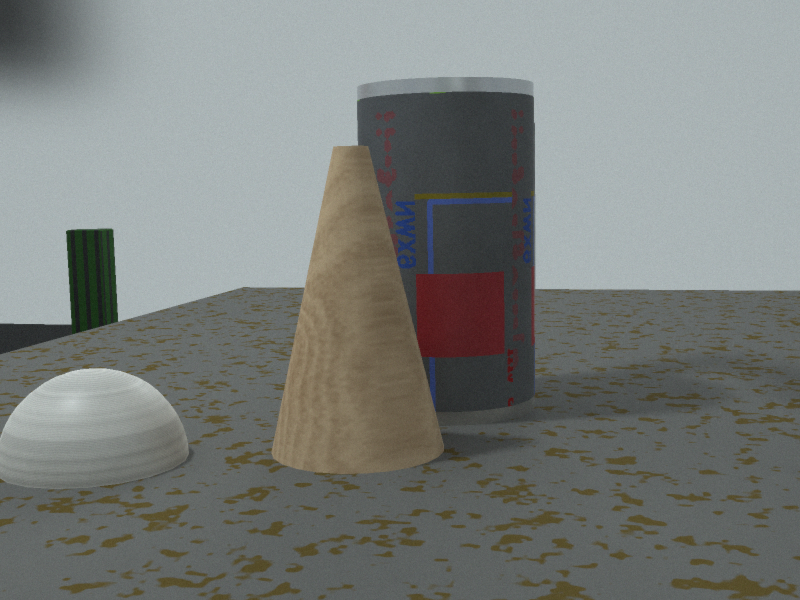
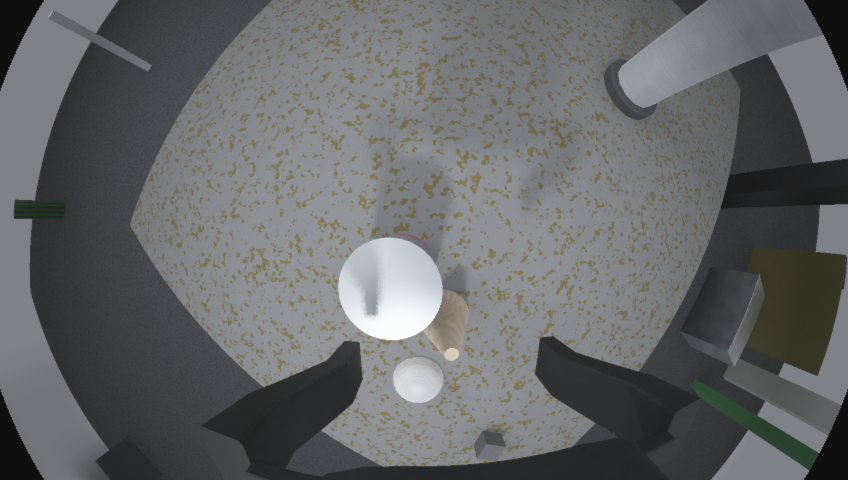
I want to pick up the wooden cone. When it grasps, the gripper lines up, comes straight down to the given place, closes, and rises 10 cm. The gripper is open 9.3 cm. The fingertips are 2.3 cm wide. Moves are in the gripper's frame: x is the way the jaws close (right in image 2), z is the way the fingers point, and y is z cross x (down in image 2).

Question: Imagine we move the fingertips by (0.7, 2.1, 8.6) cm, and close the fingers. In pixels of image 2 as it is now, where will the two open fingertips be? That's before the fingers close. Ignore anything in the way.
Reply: (392, 337) and (503, 335)

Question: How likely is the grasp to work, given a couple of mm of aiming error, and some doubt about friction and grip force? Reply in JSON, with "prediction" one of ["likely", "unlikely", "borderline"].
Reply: {"prediction": "likely"}
